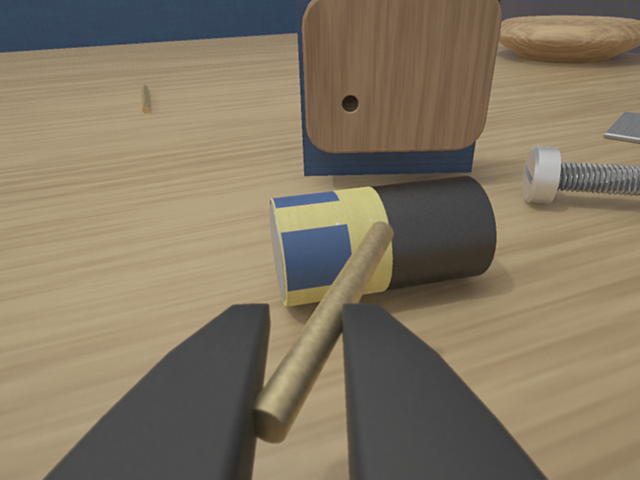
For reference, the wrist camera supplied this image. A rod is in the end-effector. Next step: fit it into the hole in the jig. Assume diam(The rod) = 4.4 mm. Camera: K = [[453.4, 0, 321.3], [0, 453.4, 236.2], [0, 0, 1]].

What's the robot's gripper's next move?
Tilt the rod's tail end 21 degrees to the right and 3 degrees toward the bottom of the picture, pivoting on its tip. Move the rod 1.0 mm to the left and 2.1 mm toward the top of the picture. Then slide it straight in.
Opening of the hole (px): [350, 104]
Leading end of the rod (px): [381, 232]
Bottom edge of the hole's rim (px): [350, 112]
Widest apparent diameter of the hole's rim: 17 px
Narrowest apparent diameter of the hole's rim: 16 px
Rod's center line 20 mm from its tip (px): [346, 291]
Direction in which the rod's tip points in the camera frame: [0.36, -0.42, 0.83]
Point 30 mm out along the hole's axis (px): [356, 130]

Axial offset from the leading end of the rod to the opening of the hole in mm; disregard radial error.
Hard to tell from nearly end-on: roughly 72 to 89 mm. A look from the side would help.
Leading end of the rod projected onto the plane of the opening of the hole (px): [353, 110]
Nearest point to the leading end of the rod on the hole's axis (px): [376, 222]
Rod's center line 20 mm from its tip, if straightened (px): [397, 302]
